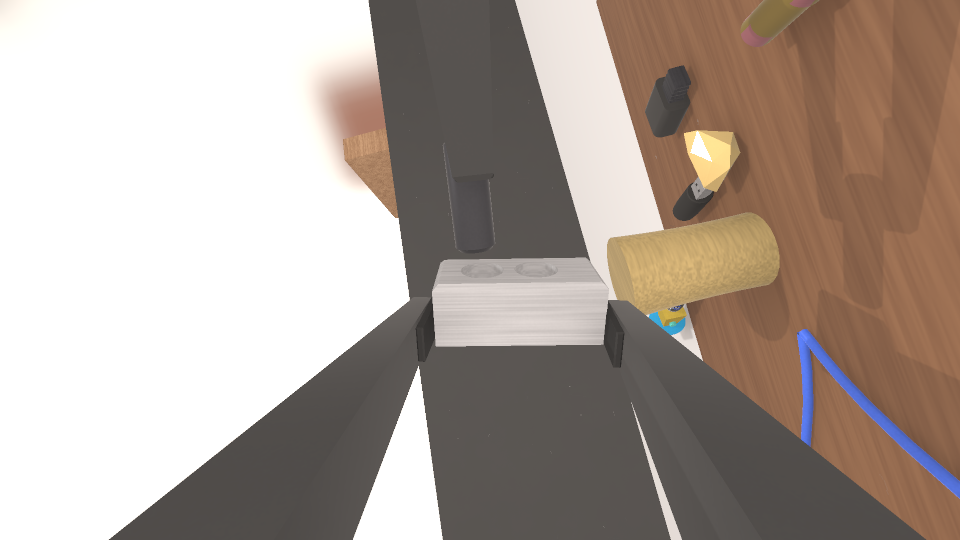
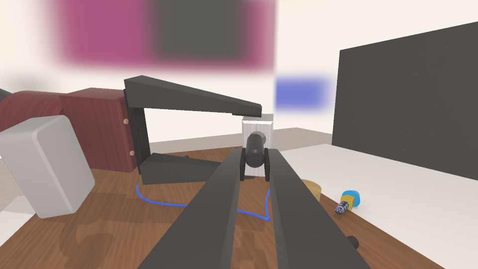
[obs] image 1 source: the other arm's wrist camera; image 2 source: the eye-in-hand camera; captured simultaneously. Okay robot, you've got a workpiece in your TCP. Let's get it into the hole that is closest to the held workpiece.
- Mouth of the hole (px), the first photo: (482, 269)
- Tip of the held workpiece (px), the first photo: (475, 249)
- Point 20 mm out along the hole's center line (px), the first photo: (481, 214)
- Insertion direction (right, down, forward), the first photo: [0.02, 0.93, 0.37]
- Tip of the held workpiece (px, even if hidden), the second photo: (254, 140)
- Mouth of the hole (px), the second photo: (257, 139)
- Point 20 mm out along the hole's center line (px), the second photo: (255, 149)
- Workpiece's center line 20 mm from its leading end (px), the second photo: (254, 150)
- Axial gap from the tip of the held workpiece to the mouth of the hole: 8 mm
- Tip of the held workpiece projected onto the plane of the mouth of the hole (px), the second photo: (255, 136)
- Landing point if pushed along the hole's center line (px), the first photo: (476, 271)

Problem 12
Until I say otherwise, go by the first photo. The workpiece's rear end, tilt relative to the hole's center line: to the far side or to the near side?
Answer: Far side

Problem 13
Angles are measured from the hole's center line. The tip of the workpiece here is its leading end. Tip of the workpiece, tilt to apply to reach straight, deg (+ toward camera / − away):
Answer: -5.6°

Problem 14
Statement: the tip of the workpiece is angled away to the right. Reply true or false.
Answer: true

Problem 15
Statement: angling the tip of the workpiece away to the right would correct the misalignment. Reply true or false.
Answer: false

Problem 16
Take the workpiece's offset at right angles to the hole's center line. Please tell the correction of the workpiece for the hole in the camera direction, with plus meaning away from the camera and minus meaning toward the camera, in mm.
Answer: +1 mm

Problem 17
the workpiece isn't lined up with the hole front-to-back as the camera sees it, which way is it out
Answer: forward, toward the camera
